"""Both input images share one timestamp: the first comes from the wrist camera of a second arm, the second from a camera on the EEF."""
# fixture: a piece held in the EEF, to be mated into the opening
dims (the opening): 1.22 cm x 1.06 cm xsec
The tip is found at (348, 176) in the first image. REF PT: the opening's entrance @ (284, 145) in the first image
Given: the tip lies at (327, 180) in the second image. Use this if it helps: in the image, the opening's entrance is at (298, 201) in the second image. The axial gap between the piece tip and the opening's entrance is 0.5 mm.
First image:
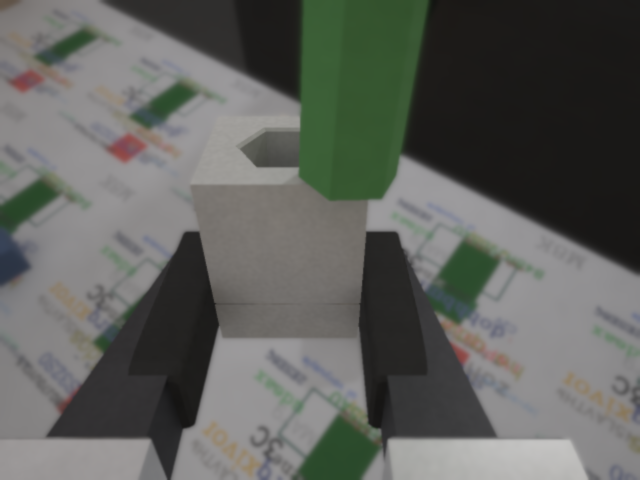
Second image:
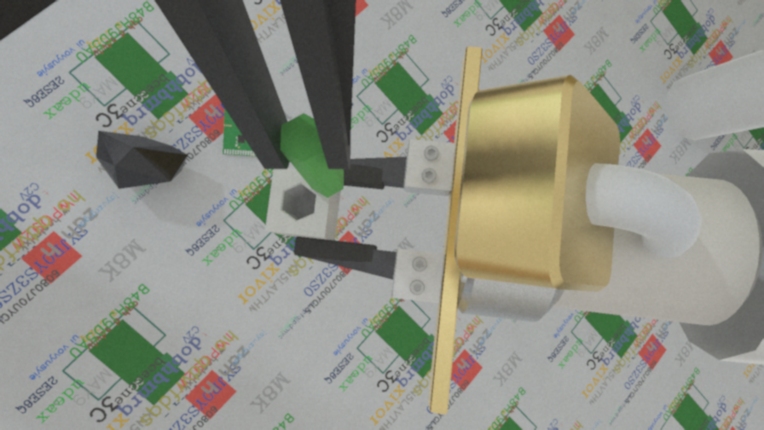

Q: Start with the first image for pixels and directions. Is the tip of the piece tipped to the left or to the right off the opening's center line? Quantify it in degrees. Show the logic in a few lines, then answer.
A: Tip at (348, 176)
10 mm back along its center line: (357, 93)
If it were straight, that would be at (352, 93)
The difference has a component of 5.0 px to the right
At about 9.55 px/mm, that's 5.0 / 9.55 = 0.5 mm
Its back end leans asin(0.5 / 10) = 3° that way, so its tip points to the left
=> Left, 3°
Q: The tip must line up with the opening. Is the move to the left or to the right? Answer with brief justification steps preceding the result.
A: Tip at (348, 176), opening at (284, 145)
Gap along the axis ≈ 0.5 mm
Pushed straight in, it lands at (348, 179)
Its miss has a component of 63.0 px to the right
Scale that way ≈ 7.91 px/mm
Offset = 63.0 / 7.91 = 8.0 mm
=> Left
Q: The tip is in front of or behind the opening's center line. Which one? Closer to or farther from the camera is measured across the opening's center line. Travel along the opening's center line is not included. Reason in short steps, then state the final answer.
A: The first image: tip at (348, 176), opening at (284, 145)
The second image: tip at (327, 180), opening at (298, 201)
Let g be the gap along the axis, d the offset away from the first image's camera, and s the offset to the right in the first image
s ≈ 8.0 mm
In the first image it looks -3.8 mm out along the axis: 0.89 g + 0.46 d - 0.03 s = -3.8
In the second image it looks -4.0 mm out along the axis: 0.23 g + 0.87 d + 0.43 s = -4.0
Solving: g = 0.5 mm, d = -8.7 mm
=> In front
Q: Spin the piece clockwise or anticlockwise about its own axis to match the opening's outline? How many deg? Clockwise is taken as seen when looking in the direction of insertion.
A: Clockwise, 7°
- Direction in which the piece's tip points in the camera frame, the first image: [-0.05, 0.78, 0.62]
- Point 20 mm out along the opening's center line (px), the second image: (285, 193)
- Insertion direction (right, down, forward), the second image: [0.02, 0.10, 1.00]
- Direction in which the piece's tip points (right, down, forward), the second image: [0.01, 0.15, 0.99]
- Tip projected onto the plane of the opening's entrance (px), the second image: (328, 180)
